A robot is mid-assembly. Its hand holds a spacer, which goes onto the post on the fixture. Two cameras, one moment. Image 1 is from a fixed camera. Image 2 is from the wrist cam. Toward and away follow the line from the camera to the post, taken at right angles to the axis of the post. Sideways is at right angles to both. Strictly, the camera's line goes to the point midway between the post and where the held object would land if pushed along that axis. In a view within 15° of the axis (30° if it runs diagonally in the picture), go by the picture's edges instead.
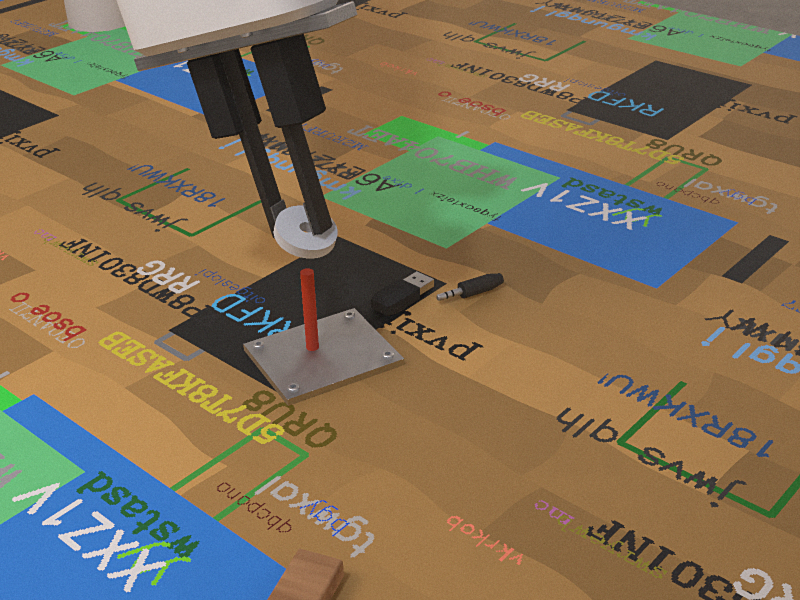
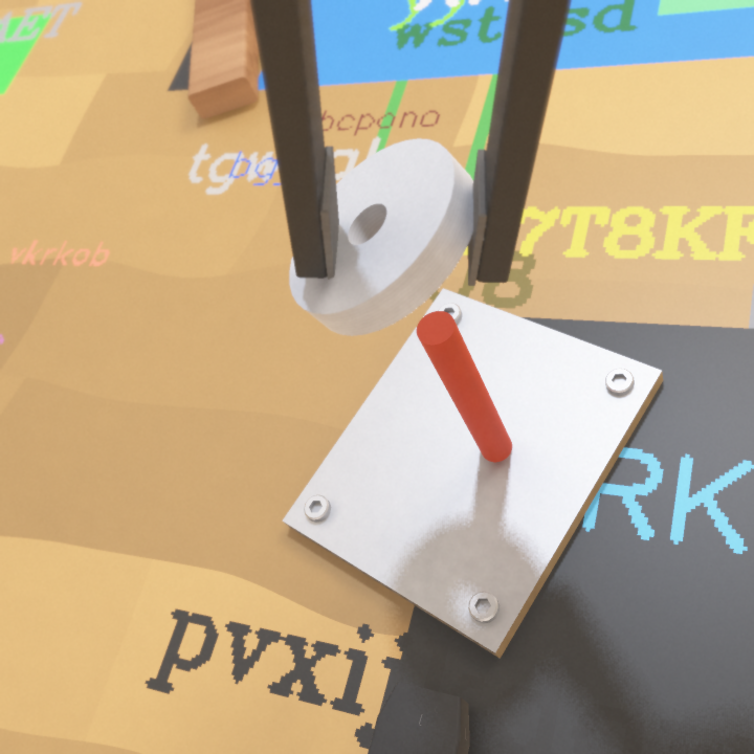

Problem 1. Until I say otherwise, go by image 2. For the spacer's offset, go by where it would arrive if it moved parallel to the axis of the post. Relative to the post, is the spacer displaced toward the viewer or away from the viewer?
Away from the viewer

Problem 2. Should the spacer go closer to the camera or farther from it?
Closer

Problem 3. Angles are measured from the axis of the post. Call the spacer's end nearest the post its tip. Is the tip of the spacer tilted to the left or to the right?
The tip is tilted to the right.

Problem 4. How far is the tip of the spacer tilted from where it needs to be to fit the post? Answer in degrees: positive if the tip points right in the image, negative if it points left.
+17°

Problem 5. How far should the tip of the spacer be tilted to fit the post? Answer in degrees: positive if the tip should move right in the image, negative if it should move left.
-17°

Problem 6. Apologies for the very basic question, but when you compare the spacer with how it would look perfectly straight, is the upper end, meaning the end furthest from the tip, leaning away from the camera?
Yes

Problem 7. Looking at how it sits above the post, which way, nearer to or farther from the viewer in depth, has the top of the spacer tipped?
Away from the viewer

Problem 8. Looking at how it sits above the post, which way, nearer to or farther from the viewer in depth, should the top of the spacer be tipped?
Toward the viewer
